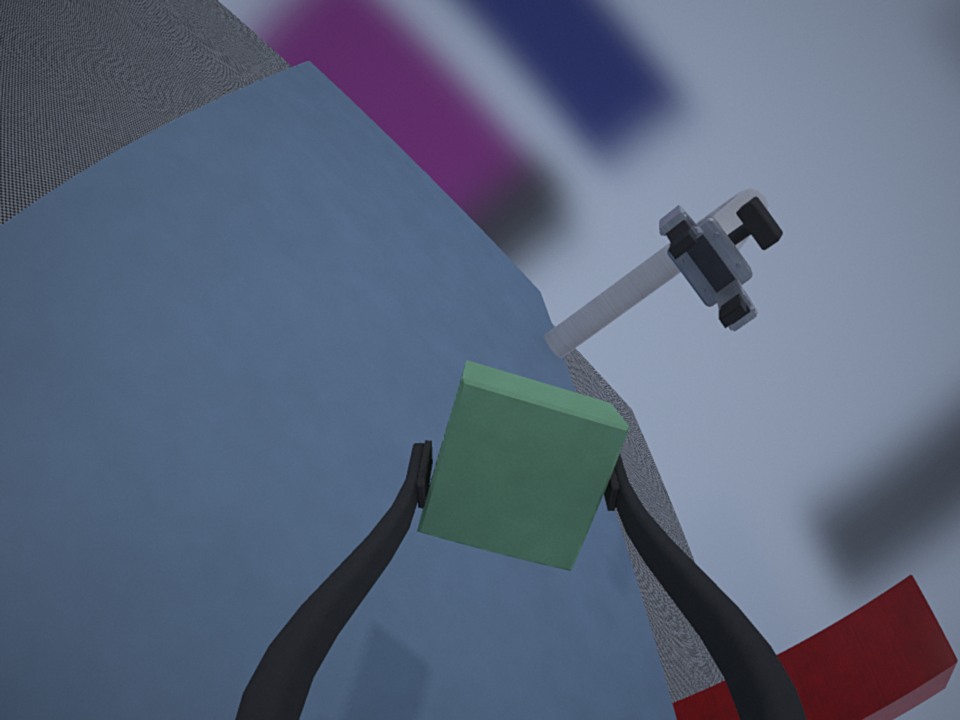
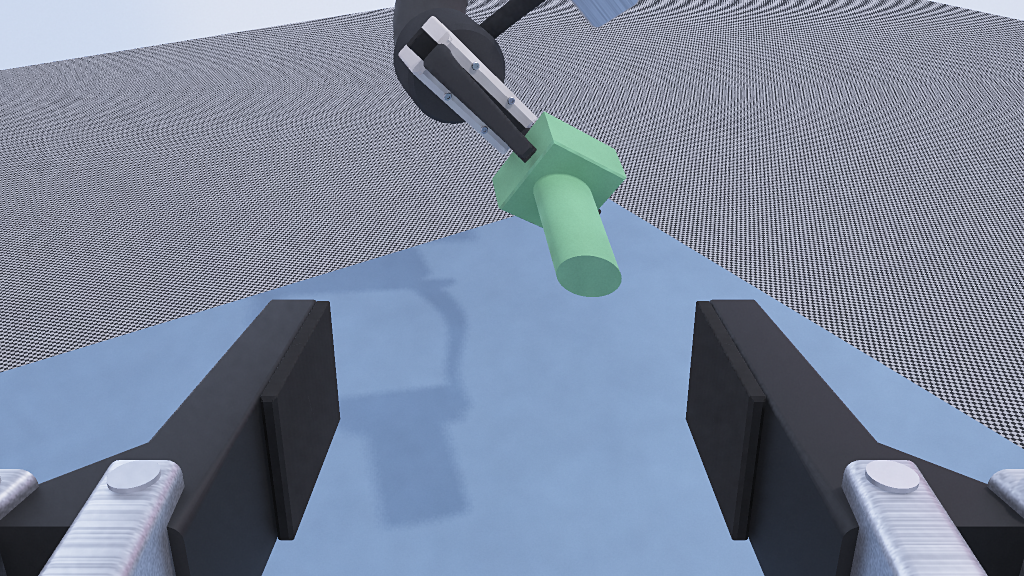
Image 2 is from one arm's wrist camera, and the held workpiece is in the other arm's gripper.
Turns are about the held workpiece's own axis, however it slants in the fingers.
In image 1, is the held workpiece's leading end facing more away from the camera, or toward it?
Away
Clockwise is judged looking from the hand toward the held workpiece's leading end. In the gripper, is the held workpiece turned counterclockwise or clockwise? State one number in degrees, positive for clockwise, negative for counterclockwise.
16
